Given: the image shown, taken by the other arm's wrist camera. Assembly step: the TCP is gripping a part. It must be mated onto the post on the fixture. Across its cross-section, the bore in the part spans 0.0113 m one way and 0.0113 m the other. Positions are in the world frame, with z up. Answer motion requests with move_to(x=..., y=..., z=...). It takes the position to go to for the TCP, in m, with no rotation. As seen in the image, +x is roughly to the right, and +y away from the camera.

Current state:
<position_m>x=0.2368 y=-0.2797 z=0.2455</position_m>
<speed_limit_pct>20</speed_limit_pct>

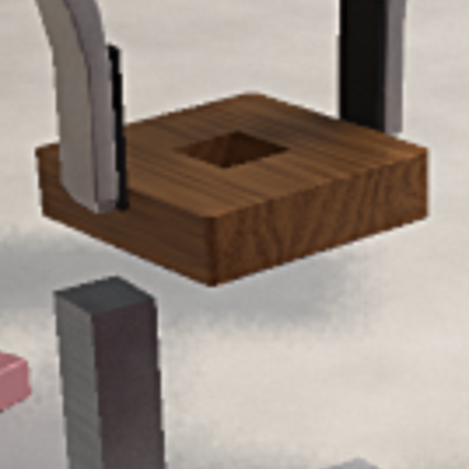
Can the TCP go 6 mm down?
move_to(x=0.2368, y=-0.2797, z=0.2395)
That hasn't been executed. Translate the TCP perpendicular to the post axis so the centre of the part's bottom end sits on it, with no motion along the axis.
move_to(x=0.2189, y=-0.2815, z=0.2455)
